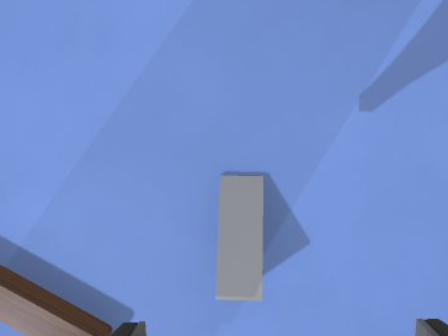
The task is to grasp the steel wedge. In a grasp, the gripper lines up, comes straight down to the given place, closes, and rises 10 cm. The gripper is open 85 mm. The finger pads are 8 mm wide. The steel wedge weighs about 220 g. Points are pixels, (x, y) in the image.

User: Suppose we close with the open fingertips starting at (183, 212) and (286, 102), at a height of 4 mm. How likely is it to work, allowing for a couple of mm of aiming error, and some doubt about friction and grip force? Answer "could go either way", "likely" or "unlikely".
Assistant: unlikely
